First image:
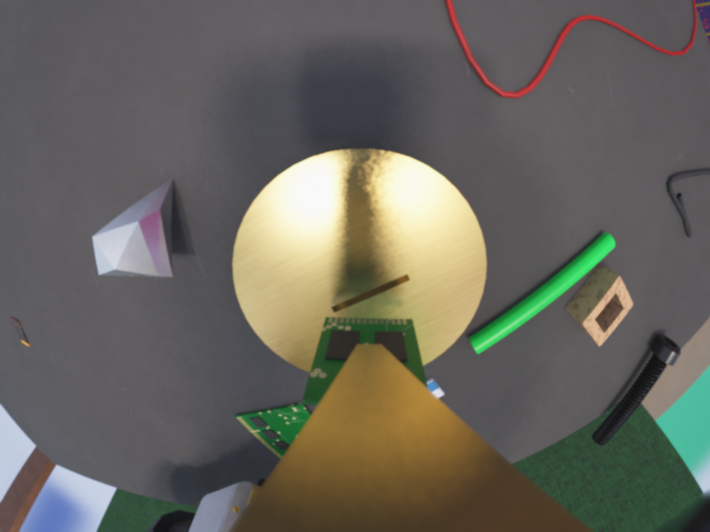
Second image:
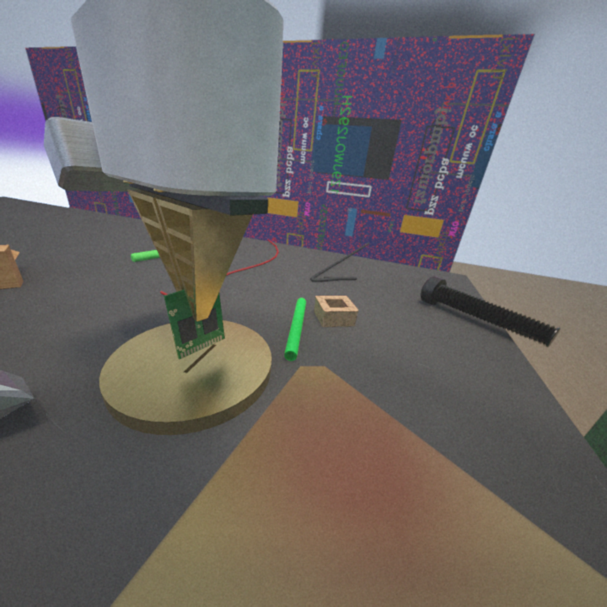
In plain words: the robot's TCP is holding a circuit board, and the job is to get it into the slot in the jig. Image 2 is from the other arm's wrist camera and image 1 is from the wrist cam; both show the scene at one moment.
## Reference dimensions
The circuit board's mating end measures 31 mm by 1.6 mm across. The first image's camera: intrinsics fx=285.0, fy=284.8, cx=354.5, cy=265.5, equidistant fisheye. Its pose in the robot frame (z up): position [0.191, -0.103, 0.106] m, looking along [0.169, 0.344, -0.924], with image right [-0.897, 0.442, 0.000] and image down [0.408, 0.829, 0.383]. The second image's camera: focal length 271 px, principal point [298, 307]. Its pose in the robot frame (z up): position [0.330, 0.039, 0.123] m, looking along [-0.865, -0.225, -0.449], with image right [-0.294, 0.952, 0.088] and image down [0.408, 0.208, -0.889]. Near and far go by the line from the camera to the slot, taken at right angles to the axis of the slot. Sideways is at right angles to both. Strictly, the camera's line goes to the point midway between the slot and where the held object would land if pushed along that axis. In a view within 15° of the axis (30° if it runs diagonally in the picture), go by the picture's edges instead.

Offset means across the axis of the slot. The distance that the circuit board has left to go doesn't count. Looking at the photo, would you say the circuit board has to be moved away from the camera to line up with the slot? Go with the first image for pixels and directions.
No
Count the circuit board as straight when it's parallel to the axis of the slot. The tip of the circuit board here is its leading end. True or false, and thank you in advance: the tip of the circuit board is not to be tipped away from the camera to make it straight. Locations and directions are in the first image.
True
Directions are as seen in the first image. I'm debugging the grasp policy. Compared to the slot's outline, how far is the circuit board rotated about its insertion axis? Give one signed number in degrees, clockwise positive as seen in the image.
26°
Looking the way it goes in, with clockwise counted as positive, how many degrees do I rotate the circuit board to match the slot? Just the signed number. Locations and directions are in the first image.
-26
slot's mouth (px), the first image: [369, 294]
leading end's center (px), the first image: [369, 319]
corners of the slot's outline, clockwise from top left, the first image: [330, 307], [407, 273], [410, 280], [334, 312]
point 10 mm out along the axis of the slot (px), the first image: [371, 307]
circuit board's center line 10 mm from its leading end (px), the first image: [368, 335]
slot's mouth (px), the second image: [201, 357]
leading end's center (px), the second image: [203, 348]
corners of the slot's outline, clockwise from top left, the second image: [182, 372], [213, 343], [216, 344], [186, 373]
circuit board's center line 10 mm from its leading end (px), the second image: [200, 334]
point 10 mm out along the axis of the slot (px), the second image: [200, 344]
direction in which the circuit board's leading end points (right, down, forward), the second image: [-0.02, 0.89, 0.46]
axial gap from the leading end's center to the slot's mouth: 10.4 mm
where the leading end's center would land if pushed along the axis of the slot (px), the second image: [204, 361]
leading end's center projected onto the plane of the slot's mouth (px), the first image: [367, 305]
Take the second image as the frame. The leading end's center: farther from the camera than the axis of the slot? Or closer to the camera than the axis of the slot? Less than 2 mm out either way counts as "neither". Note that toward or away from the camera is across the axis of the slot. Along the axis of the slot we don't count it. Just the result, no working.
closer
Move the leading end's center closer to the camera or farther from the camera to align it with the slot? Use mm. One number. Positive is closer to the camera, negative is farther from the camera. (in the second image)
-4.7
